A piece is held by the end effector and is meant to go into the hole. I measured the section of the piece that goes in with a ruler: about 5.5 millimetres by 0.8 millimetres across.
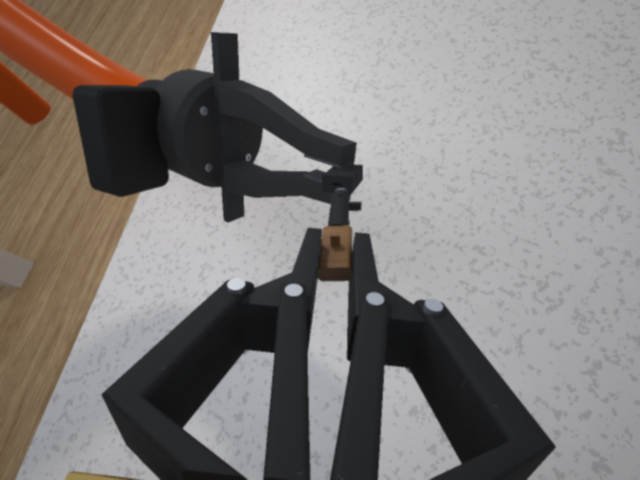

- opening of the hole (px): (337, 184)
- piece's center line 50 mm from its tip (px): (335, 257)
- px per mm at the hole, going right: 2.1
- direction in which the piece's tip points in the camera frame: [0.08, -0.58, 0.81]
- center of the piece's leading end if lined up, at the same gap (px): (333, 187)
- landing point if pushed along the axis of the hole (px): (344, 185)
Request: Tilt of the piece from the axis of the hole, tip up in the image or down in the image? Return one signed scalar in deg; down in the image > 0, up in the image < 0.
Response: -10
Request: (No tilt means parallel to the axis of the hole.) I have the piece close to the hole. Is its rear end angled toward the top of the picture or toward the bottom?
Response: Bottom
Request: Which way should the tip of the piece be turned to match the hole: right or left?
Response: Right
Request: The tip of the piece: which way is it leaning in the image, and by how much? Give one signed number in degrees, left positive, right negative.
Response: 14°
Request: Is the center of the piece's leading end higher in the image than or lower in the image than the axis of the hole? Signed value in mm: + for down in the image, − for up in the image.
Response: 0.1
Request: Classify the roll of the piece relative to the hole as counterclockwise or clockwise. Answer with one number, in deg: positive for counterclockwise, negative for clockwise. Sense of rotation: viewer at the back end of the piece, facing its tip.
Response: 2
